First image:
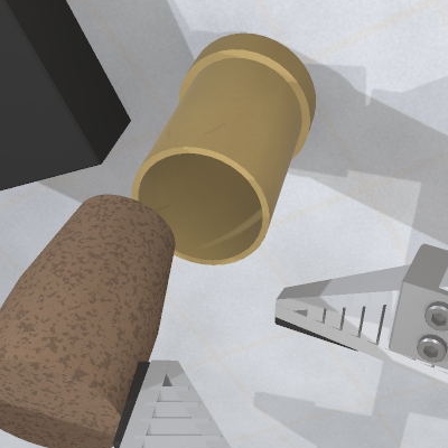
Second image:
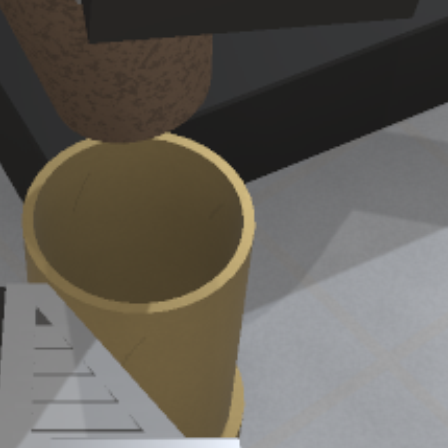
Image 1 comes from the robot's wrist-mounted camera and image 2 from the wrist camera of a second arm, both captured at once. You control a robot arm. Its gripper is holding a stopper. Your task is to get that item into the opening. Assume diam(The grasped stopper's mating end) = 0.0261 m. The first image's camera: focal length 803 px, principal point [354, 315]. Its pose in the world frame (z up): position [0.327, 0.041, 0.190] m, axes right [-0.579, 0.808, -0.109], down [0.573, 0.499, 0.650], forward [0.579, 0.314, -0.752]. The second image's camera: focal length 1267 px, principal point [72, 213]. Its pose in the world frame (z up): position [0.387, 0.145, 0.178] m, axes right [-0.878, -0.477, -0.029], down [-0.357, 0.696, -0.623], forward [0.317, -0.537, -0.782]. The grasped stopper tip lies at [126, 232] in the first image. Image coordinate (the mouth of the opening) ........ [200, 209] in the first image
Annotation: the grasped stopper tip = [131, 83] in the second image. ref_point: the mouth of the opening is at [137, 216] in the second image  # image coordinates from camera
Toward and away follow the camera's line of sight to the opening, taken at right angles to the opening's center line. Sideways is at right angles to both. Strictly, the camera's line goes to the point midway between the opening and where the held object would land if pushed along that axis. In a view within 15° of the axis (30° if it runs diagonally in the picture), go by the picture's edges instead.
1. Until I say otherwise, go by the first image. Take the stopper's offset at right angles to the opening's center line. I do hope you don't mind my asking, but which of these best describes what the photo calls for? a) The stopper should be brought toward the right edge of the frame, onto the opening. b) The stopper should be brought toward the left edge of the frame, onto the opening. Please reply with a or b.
a
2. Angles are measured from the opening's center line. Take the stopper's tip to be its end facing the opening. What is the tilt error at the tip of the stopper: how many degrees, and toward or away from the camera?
10° toward the camera
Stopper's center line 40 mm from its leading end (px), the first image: [46, 399]
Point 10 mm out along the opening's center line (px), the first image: [187, 237]
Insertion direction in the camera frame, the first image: [0.11, -0.65, 0.75]
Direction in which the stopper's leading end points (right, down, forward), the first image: [0.15, -0.76, 0.63]
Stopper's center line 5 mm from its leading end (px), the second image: [124, 54]
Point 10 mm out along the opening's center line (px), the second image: [138, 163]
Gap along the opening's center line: 11.1 mm
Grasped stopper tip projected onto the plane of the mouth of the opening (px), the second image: [130, 143]
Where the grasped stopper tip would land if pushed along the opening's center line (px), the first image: [143, 201]
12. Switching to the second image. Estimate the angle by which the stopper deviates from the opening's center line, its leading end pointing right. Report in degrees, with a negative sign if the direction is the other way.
10
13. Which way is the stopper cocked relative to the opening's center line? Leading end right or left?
Right
